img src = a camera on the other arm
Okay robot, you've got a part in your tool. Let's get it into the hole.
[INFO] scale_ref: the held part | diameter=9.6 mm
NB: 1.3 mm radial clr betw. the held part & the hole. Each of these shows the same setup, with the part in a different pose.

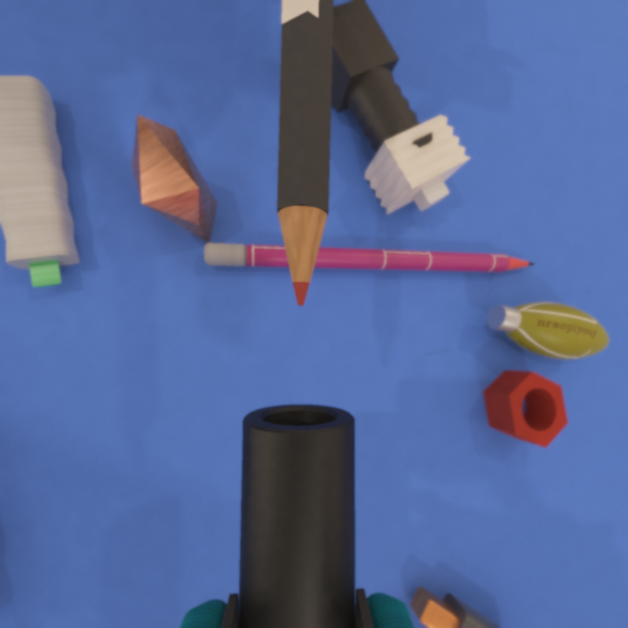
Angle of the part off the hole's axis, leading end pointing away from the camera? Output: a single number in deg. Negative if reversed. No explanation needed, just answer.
3.2

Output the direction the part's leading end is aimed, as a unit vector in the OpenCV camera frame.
[-0.02, 1.00, -0.02]

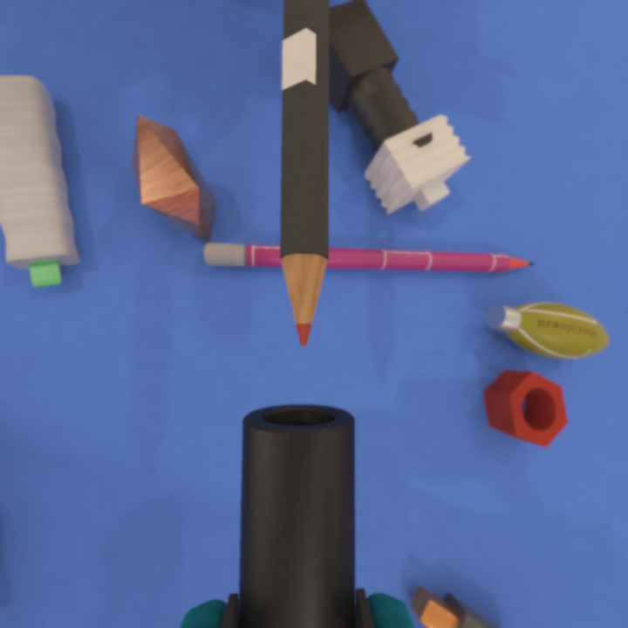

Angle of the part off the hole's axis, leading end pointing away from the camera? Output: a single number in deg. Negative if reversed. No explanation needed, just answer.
0.0

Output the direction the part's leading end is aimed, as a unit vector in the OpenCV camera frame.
[0.00, 1.00, -0.07]

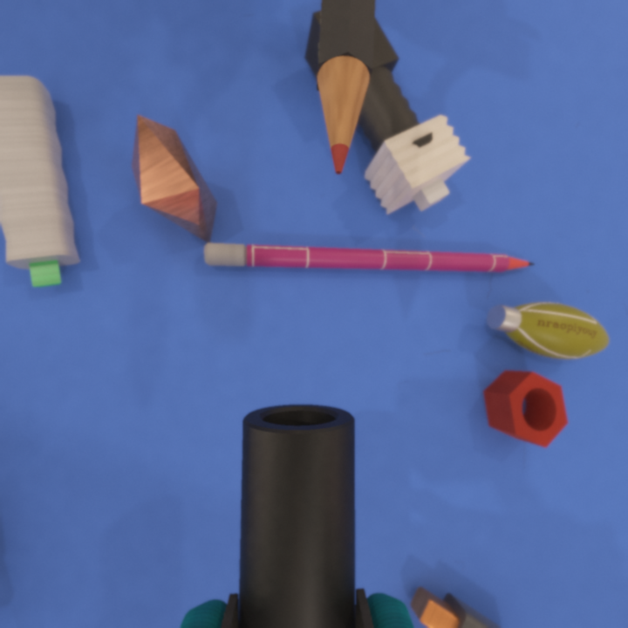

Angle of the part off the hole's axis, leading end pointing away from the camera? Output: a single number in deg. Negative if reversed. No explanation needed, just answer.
1.5

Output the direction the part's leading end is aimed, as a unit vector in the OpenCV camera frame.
[-0.05, 1.00, -0.04]

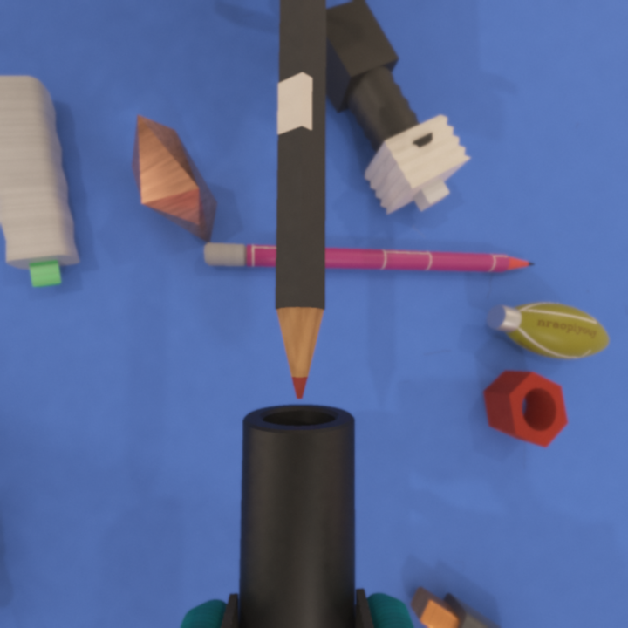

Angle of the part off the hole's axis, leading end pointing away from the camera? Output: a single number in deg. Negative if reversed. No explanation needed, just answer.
0.0

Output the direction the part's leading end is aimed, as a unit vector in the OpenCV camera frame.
[0.00, 1.00, -0.07]

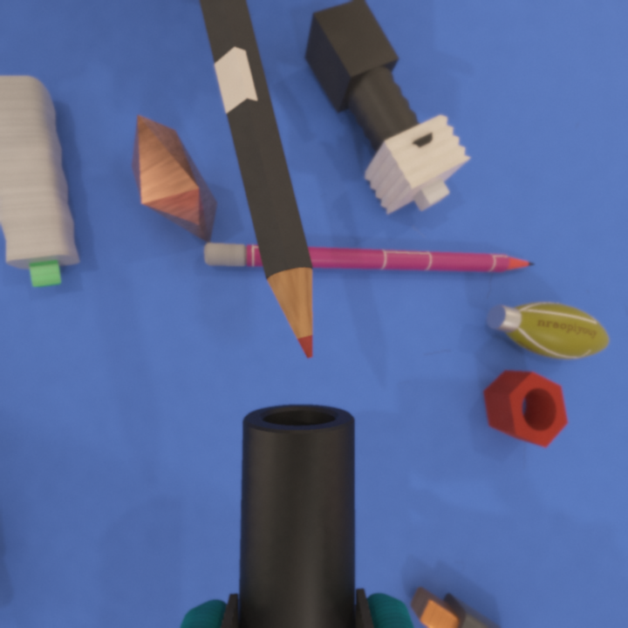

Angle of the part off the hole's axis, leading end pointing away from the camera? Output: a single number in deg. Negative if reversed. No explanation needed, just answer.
0.3

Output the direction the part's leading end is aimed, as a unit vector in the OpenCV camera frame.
[0.24, 0.97, -0.06]

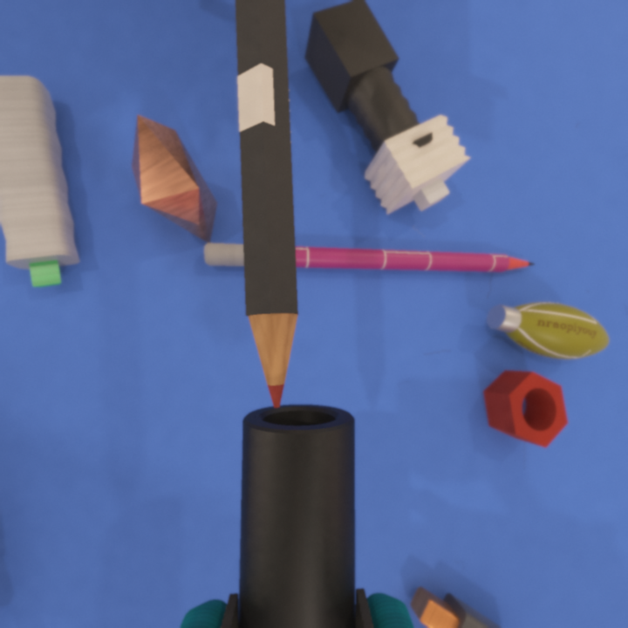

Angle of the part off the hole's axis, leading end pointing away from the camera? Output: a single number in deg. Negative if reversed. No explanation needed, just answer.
1.3

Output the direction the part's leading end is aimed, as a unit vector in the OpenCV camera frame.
[0.04, 1.00, -0.04]

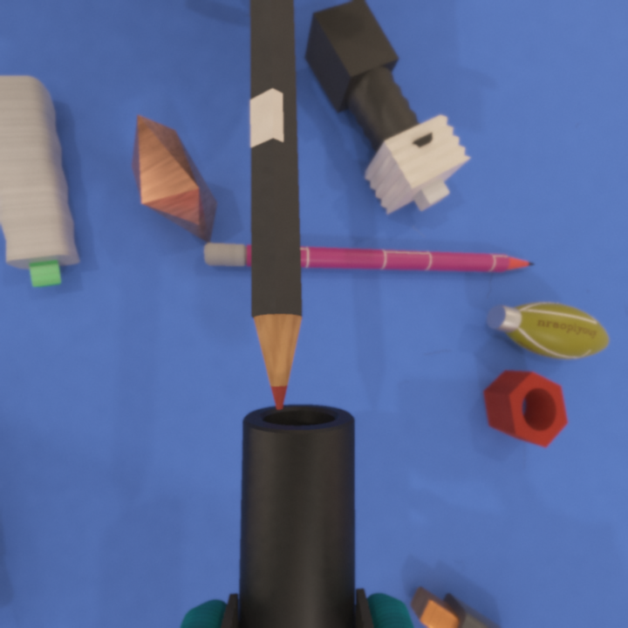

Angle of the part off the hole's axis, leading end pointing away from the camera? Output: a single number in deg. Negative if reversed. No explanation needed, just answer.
-3.7

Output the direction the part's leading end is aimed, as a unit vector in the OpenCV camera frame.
[0.03, 0.99, -0.13]

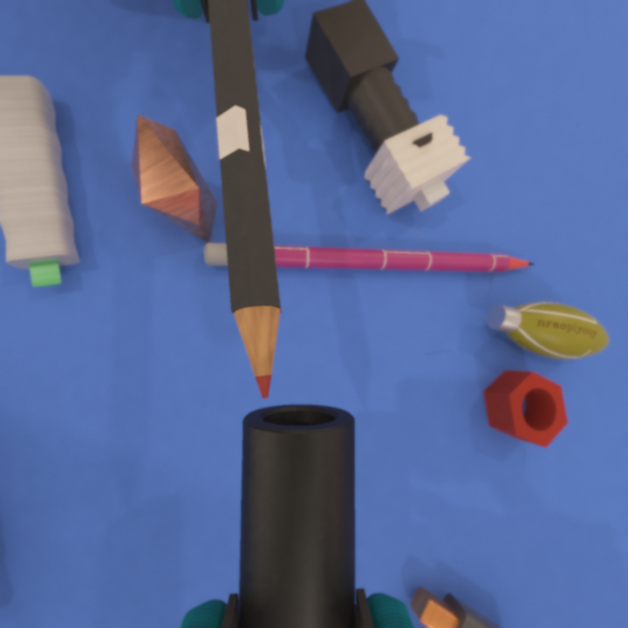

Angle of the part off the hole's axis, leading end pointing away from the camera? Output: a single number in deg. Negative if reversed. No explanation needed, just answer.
-7.9

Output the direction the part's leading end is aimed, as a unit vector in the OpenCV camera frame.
[0.13, 0.97, -0.19]
